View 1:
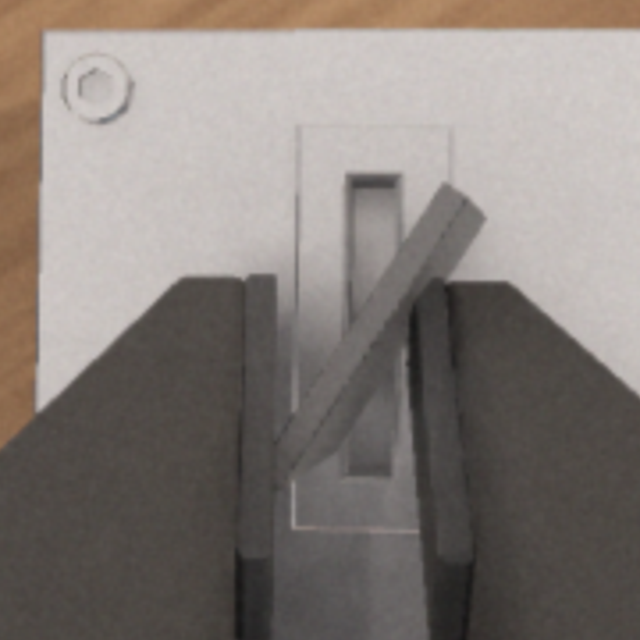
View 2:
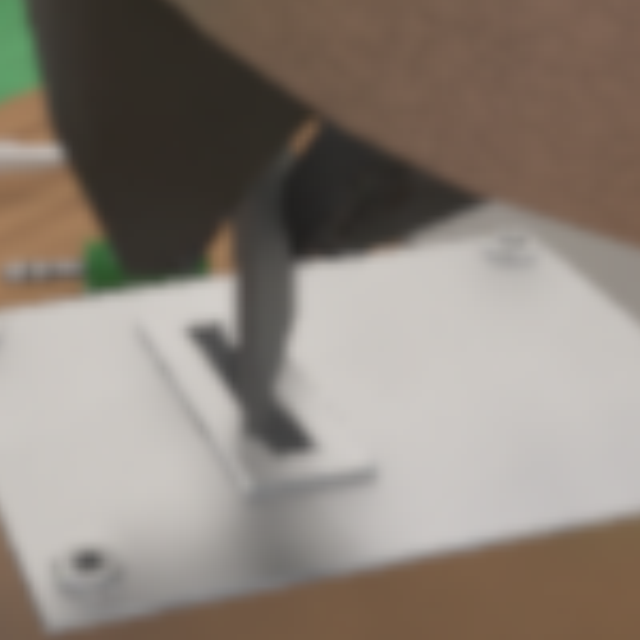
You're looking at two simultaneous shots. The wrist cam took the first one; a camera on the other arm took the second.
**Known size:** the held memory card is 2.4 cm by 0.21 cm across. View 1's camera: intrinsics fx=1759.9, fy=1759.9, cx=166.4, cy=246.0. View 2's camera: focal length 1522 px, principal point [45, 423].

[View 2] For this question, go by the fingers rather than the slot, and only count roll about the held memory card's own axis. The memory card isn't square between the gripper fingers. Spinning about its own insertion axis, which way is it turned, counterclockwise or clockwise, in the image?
clockwise
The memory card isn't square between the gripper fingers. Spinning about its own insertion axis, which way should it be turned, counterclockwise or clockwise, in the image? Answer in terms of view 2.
counterclockwise
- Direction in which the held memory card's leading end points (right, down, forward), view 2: [0.11, 0.81, 0.57]
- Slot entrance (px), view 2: [247, 384]
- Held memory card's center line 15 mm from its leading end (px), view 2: [267, 249]
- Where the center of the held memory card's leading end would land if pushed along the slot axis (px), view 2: [270, 380]
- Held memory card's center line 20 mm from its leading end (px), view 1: [378, 333]
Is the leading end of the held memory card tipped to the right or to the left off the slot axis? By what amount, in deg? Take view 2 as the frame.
5 deg right
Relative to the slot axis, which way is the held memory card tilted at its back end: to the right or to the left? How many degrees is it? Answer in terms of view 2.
5 deg left
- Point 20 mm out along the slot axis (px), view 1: [368, 332]
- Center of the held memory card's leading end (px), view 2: [270, 374]
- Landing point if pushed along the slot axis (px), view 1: [401, 329]
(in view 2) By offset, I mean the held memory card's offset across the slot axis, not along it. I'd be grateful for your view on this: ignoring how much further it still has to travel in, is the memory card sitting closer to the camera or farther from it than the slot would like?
farther
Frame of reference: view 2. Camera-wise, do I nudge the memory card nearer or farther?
nearer
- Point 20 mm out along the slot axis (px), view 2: [257, 212]
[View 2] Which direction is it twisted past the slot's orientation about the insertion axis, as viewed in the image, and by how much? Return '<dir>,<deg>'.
clockwise,32
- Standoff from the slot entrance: 0.8 mm
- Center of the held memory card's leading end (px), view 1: [401, 329]
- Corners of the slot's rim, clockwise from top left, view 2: [187, 328], [221, 322], [314, 447], [276, 454]
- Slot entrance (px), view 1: [371, 328]
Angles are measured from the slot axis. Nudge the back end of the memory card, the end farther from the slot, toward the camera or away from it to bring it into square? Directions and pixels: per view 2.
Away from it
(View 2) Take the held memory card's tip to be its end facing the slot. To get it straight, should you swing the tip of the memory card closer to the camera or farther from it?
closer
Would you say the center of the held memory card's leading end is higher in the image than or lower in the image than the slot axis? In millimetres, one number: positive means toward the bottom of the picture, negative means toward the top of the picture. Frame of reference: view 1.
0.1
